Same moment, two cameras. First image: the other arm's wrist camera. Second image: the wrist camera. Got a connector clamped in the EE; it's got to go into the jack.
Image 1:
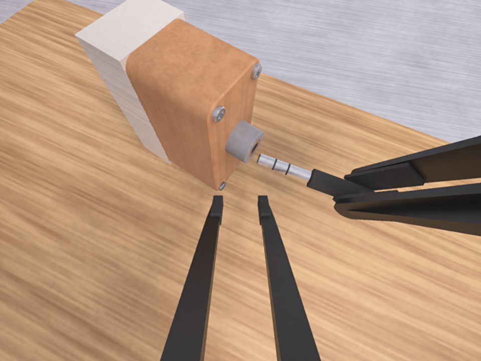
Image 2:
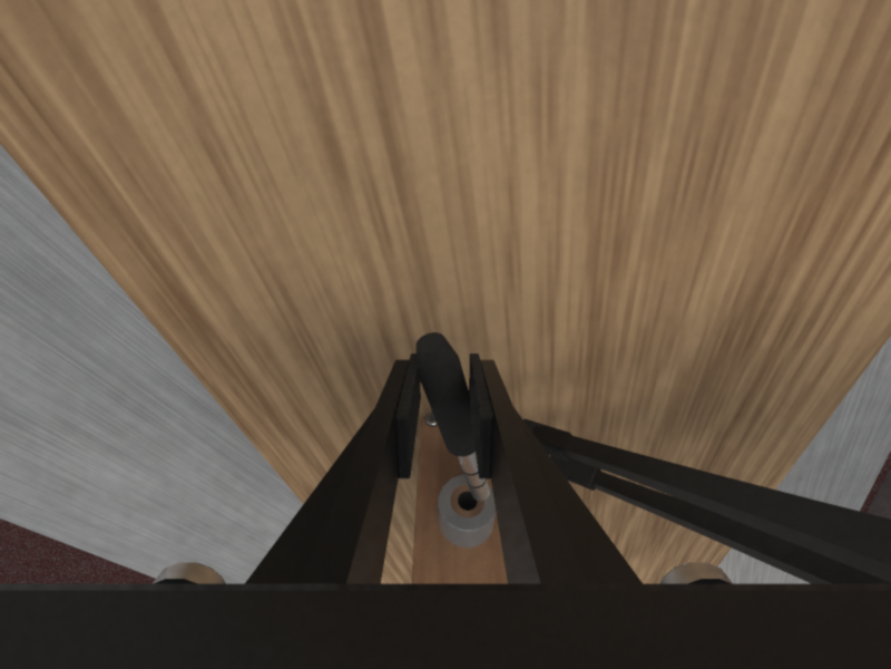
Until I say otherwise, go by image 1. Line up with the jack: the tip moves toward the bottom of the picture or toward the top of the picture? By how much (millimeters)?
4.0 mm up
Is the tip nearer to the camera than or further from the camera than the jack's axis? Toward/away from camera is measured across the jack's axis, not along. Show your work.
Image 1: tip at [257, 158], jack at [254, 148]
Image 2: tip at [481, 493], jack at [467, 500]
Let g be the gap along the axis, d the offset away from image 1's camera, and s the offset downward in image 1
s ≈ 4.0 mm
In image 1 it looks 4.4 mm out along the axis: 0.98 g + 0.2 d = 4.4
In image 2 it looks 2.8 mm out along the axis: 0.45 g + 0.73 d + 0.52 s = 2.8
Solving: g = 4.9 mm, d = -2.0 mm
Answer: nearer
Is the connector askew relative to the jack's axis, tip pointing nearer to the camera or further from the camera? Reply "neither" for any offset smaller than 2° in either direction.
nearer
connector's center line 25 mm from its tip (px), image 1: [301, 174]
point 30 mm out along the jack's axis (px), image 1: [302, 176]
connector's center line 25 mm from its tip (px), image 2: [466, 450]
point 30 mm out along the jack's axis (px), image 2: [471, 450]
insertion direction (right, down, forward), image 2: [0.00, 0.75, 0.66]
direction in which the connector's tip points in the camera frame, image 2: [0.22, 0.75, 0.63]
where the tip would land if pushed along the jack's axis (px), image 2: [480, 500]
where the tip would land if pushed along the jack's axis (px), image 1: [250, 153]
